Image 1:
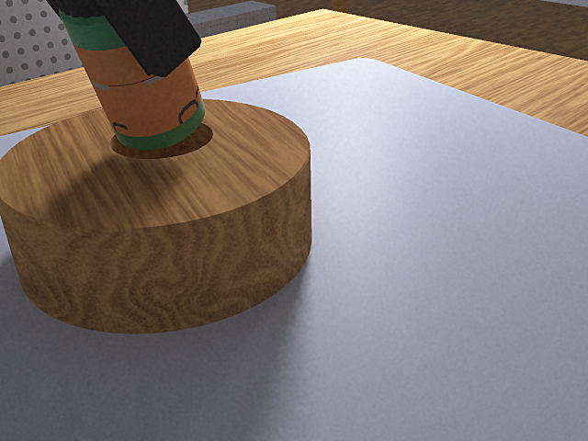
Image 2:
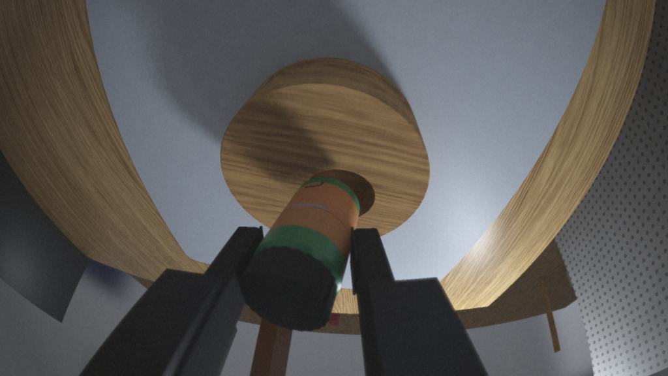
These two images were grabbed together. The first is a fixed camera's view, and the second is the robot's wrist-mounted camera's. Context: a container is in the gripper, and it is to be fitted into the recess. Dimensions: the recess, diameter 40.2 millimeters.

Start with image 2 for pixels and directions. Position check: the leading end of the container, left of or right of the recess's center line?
Left
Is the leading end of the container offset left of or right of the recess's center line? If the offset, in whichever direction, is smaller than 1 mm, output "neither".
Left
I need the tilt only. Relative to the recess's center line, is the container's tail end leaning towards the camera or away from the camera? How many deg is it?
15.6 degrees towards
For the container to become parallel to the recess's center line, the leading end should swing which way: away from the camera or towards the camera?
Towards
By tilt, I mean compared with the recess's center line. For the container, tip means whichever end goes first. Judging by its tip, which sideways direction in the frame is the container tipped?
Right
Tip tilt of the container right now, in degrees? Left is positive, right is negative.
-8.7°
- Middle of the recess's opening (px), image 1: (161, 137)
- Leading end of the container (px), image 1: (162, 123)
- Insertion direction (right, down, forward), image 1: [0.03, 0.86, 0.50]
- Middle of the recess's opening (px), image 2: (339, 197)
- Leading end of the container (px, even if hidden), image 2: (327, 204)
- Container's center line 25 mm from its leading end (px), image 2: (314, 233)
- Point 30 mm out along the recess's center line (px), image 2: (334, 242)
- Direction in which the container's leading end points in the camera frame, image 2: [0.21, -0.46, 0.86]
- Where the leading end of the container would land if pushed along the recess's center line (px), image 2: (329, 194)
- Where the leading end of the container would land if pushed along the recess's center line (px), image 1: (164, 142)
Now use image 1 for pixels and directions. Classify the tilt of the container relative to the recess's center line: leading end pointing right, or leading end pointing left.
Right
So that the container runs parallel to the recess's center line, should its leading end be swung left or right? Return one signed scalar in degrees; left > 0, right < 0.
11.5
